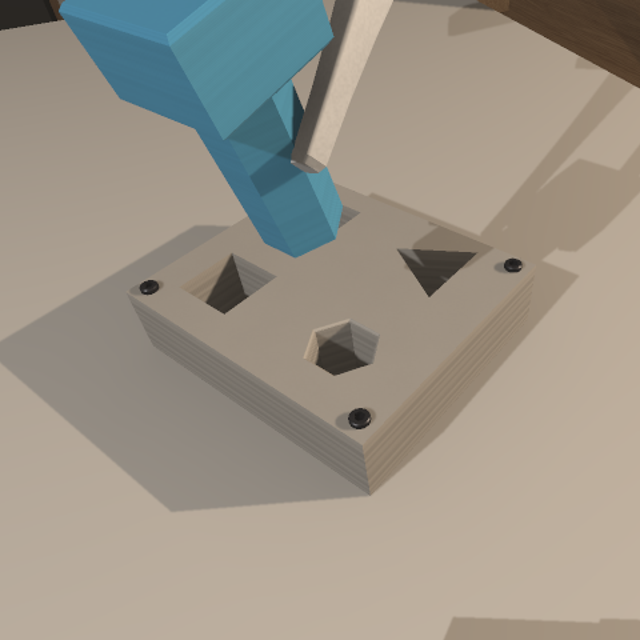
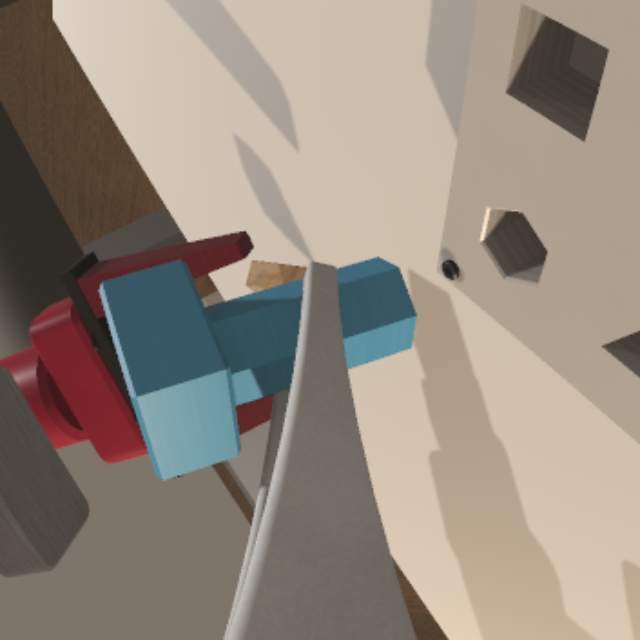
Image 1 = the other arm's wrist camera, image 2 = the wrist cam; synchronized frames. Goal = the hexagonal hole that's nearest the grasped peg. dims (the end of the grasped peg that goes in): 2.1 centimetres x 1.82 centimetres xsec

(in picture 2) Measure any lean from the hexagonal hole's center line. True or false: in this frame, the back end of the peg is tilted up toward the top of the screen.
True

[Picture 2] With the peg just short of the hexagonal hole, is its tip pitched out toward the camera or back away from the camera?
Out toward the camera

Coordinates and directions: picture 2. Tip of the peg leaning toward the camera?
Yes

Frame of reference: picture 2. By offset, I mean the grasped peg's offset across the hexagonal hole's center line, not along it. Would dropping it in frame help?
Yes

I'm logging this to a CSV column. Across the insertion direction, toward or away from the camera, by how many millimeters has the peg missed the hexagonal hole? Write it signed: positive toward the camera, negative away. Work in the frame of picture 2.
4.8

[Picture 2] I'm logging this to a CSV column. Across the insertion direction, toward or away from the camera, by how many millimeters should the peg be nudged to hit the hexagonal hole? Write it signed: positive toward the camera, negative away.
-4.8

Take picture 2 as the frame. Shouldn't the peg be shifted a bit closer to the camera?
No
